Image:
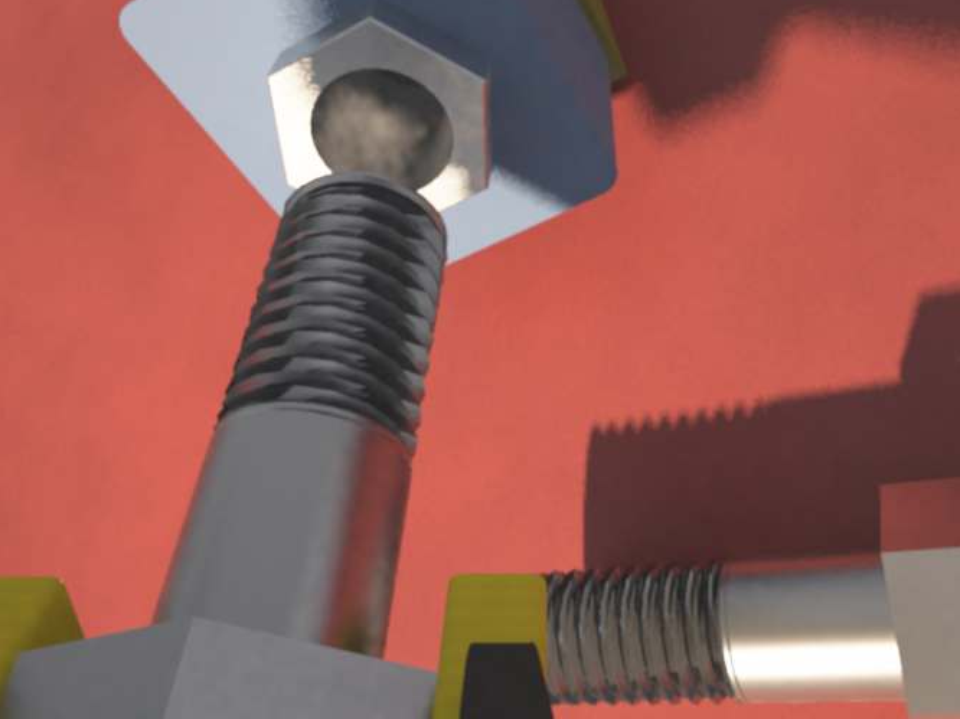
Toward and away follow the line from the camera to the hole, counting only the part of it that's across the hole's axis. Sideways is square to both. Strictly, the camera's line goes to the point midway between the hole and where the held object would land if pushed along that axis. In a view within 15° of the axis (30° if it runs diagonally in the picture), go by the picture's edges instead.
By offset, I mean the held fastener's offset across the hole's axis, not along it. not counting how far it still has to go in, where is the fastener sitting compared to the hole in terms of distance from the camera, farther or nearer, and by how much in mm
nearer, 3 mm
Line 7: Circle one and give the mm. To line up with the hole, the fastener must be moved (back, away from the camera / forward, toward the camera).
Back, away from the camera, 3 mm
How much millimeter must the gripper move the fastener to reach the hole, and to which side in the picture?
2 mm to the left
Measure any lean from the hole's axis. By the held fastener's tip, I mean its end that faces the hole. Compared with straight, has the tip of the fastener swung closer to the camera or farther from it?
closer
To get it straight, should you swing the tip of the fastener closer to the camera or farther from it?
farther
